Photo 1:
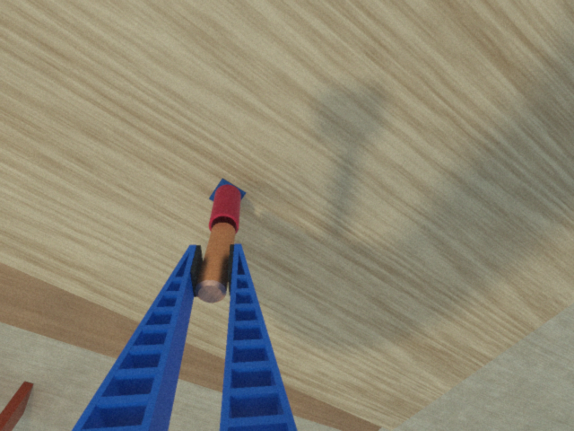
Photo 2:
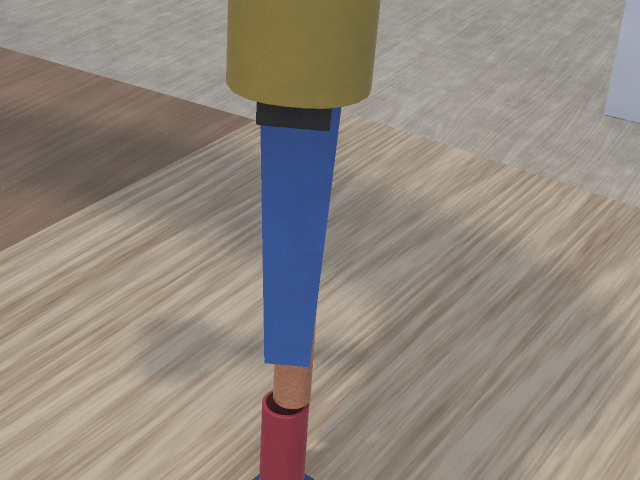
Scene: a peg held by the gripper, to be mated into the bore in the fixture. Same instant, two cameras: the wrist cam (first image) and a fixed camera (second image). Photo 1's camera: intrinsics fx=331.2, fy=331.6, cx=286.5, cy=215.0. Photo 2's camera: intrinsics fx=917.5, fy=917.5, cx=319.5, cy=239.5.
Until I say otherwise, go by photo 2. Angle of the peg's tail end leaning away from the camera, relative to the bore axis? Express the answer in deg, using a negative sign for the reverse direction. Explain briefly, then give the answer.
Tip at x=291, y=399
10 mm back along its center line: x=292, y=376
If it were straight, that would be at x=293, y=376
The difference has a component of 0.8 px nearer to the camera
At about 1.86 px/mm, that's 0.8 / 1.86 = 0.4 mm
Its tail end leans asin(0.4 / 10) = 2° that way, so its tip points further from the camera
=> -2
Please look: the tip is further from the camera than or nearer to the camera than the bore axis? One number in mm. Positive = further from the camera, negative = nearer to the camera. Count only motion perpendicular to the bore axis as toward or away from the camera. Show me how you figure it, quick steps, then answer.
Photo 2: tip at x=291, y=399, bore at x=285, y=402
Photo 1: tip at x=223, y=231, bore at x=223, y=226
Let g be the gap along the axis, d the offset away from photo 2's camera, and s the offset to the right in photo 2
s ≈ 1.9 mm
In photo 2 it looks 0.9 mm out along the axis: 0.77 g + 0.63 d = 0.9
In photo 1 it looks 0.3 mm across the axis (right is positive): 0.97 d + 0.22 s = 0.3
Solving: g = 1.3 mm, d = -0.1 mm
=> -0.1
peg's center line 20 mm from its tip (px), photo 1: x=218, y=253
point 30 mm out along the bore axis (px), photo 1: x=219, y=261
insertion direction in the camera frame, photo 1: [-0.09, -0.50, 0.86]
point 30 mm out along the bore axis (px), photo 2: x=289, y=329
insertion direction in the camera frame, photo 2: [-0.06, 0.87, 0.49]
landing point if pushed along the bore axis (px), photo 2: x=291, y=402
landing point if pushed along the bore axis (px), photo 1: x=223, y=229
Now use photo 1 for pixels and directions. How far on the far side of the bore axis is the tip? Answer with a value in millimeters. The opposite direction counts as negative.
1.9
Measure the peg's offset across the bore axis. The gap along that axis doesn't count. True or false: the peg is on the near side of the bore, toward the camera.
False
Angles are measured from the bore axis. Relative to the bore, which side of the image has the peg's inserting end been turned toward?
Right
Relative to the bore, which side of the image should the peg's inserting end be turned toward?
Left
